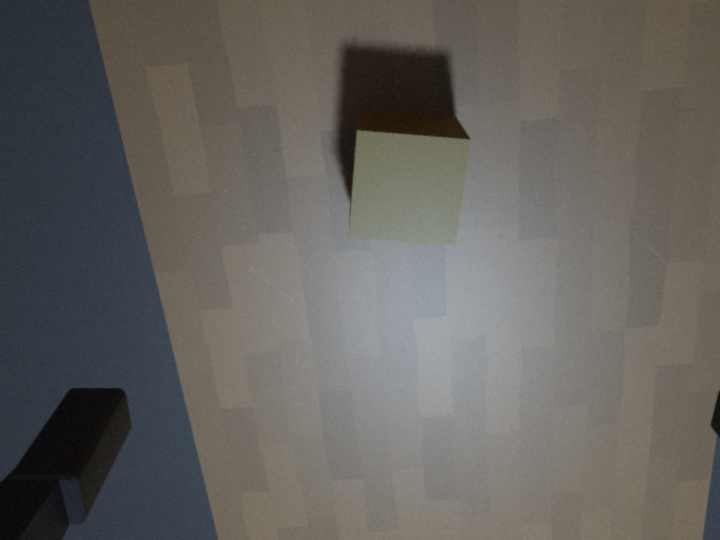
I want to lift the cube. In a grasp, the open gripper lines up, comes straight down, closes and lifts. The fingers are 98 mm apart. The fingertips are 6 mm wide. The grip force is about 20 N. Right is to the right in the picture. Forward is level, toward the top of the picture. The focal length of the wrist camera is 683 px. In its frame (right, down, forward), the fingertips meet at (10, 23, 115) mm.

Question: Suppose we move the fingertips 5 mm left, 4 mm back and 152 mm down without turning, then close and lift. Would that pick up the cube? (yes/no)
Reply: yes
